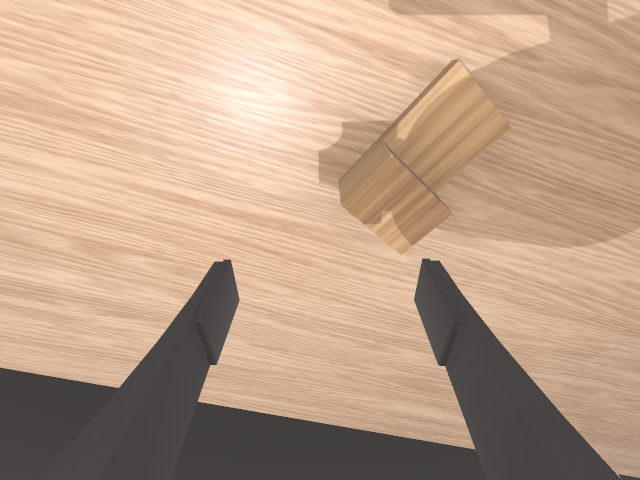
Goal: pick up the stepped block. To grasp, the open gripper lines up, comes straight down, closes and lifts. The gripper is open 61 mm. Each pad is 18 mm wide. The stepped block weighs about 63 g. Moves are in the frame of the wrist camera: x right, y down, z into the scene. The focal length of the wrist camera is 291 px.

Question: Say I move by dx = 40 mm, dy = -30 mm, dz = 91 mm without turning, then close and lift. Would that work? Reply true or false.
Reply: false

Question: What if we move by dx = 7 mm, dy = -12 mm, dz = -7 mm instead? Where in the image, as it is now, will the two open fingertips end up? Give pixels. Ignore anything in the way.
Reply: (252, 244) and (446, 242)

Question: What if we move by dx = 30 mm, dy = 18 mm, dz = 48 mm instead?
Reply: (323, 303) and (445, 302)

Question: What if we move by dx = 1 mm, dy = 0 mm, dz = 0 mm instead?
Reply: (237, 280) and (419, 279)

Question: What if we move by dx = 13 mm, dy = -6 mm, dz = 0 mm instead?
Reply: (274, 262) and (456, 261)

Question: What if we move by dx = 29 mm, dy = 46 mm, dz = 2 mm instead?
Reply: (321, 412) and (500, 413)

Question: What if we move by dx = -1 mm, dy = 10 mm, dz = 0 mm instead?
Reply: (233, 310) and (414, 309)

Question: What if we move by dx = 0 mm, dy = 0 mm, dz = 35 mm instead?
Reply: (258, 269) and (391, 268)

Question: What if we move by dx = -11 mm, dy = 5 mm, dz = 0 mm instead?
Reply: (204, 295) and (385, 295)
